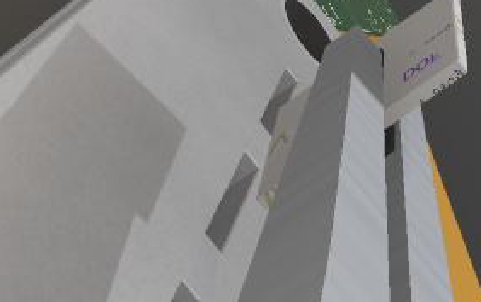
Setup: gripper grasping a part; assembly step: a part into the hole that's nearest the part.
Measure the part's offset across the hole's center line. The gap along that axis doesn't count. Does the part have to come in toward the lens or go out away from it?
out
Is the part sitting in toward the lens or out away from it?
in
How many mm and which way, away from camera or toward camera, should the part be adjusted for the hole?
9 mm away from the camera.
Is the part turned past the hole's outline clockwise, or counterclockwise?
counterclockwise
